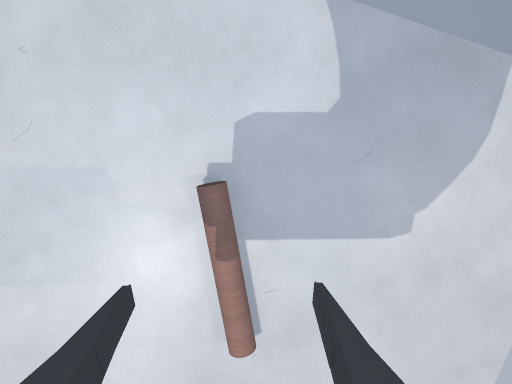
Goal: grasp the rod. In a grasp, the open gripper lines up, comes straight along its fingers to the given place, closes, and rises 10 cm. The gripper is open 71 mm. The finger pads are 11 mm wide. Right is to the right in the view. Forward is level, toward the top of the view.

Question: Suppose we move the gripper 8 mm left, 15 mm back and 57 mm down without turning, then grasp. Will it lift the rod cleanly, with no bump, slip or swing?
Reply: Yes
